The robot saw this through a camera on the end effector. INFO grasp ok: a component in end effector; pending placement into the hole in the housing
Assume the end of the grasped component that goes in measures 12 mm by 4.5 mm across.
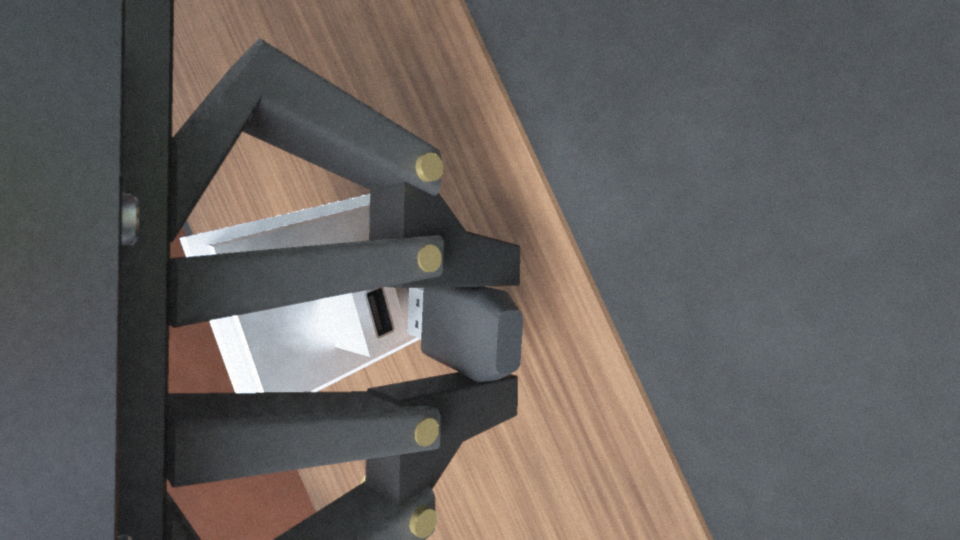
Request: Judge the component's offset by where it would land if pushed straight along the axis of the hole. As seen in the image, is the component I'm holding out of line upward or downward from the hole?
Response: upward
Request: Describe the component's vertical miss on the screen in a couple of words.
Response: Too far up
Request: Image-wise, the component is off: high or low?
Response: High
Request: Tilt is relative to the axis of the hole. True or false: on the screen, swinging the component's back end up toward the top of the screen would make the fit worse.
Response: False
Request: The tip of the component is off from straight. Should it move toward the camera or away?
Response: toward
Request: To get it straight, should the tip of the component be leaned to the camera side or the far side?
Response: Lean it 9° to the camera side.
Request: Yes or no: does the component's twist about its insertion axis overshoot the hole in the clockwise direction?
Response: Yes
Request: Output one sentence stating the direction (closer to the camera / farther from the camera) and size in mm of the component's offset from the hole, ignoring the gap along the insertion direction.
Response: The component is 3.4 mm farther from the camera.
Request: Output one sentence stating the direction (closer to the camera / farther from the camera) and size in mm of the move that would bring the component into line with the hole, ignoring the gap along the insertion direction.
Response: Move it 3.4 mm closer to the camera.
